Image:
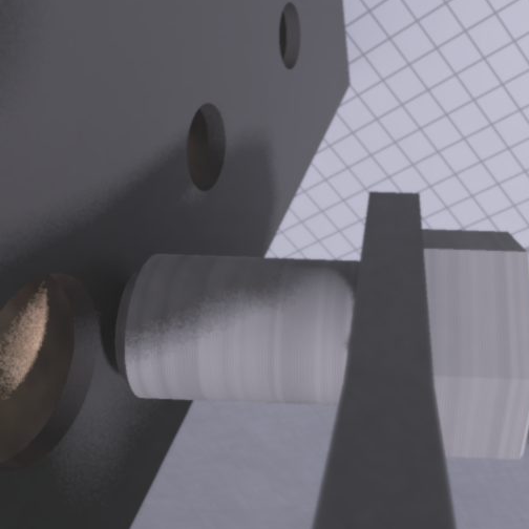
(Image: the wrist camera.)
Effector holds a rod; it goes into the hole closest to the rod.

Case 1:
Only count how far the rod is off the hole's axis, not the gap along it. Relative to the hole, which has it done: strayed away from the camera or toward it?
away

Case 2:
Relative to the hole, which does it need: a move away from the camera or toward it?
toward

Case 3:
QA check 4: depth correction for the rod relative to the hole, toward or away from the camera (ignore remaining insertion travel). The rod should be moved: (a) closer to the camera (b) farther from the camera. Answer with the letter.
a

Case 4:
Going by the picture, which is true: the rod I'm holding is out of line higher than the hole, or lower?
higher

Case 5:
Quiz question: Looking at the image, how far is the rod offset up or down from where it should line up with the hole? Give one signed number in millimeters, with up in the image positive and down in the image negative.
+6.5 mm

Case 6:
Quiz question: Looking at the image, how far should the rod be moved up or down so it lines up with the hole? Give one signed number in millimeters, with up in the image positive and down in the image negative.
-6.5 mm

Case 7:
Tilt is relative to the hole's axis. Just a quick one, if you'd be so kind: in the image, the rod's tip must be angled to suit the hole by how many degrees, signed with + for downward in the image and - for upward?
-5°

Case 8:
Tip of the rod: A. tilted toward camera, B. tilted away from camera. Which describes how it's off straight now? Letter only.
A

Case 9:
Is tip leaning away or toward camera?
toward

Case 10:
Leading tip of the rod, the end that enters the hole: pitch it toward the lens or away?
Away
